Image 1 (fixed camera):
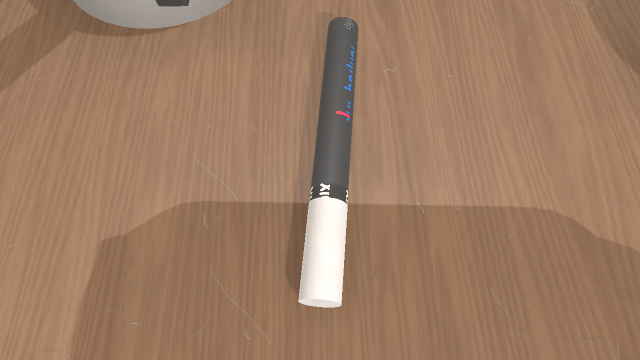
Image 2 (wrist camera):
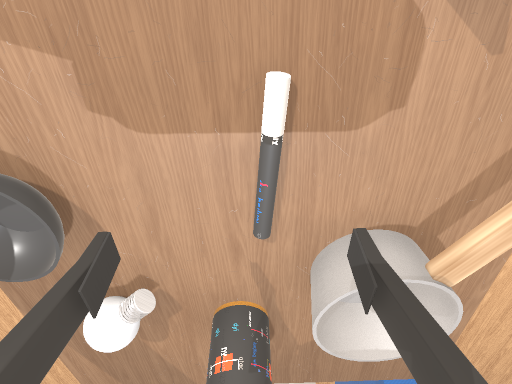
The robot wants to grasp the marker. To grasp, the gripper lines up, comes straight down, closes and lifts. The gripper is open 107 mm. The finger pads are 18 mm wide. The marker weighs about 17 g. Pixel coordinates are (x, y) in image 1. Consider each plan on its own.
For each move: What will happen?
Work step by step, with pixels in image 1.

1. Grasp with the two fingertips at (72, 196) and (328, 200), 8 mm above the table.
Way in: a finger hits the marker at (329, 198).
Answer: A finger hits the marker on the way in.

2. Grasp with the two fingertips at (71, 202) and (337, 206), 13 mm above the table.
Way in: a finger hits the marker at (338, 185).
Answer: A finger hits the marker on the way in.
